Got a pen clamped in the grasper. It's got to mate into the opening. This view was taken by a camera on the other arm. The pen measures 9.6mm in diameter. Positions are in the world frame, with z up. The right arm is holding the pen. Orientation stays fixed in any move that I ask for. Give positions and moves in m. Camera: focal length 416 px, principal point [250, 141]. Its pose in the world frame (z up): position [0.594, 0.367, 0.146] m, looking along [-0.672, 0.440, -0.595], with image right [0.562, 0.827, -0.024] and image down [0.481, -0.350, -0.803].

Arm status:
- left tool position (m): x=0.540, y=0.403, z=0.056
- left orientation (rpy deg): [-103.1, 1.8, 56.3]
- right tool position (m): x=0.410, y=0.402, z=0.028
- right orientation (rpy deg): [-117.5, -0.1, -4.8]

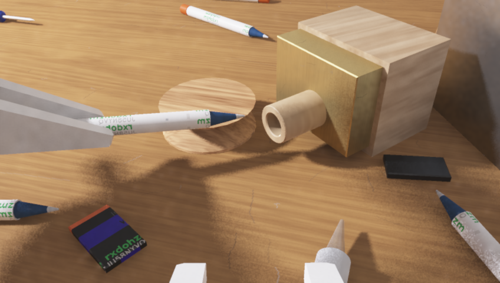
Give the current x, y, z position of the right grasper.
x=0.410, y=0.402, z=0.028
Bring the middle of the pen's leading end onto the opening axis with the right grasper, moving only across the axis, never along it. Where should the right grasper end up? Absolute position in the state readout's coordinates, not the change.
x=0.425, y=0.402, z=0.027
